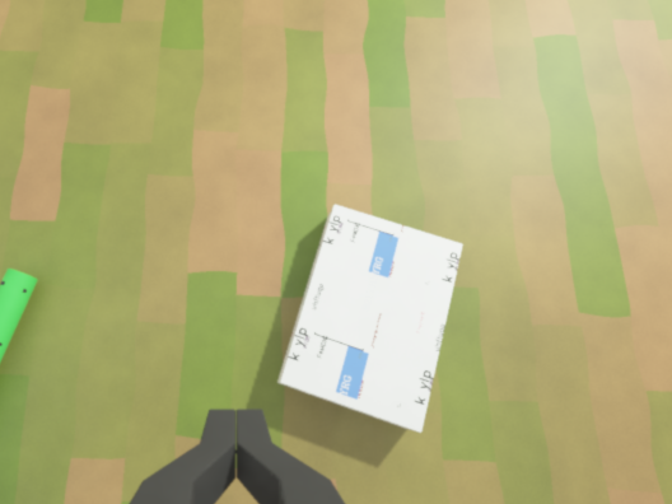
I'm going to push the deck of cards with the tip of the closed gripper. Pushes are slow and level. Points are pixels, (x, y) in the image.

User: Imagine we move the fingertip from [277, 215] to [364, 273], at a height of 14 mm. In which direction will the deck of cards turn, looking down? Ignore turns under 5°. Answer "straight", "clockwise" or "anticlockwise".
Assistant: clockwise

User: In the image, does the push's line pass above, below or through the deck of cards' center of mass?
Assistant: Above it

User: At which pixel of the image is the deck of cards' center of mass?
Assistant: [369, 313]

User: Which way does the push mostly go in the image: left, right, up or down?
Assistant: right
